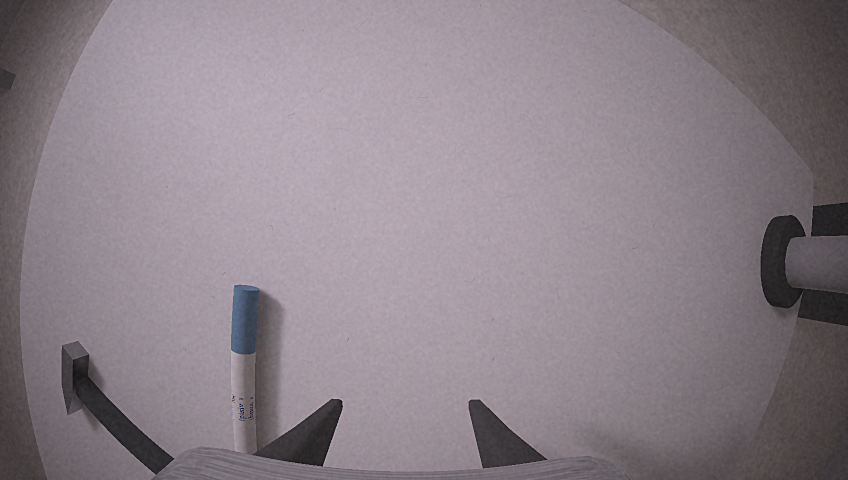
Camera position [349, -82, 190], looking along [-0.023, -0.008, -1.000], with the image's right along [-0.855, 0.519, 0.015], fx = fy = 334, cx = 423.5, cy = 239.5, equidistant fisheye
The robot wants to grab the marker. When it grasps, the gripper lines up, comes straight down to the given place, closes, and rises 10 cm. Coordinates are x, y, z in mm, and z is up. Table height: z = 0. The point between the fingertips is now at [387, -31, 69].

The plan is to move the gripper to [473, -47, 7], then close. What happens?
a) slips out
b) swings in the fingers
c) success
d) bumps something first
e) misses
d

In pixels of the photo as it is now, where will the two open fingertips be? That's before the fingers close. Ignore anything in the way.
[246, 390] and [317, 398]

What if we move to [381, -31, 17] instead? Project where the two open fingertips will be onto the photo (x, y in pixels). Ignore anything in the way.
[371, 357] and [464, 356]
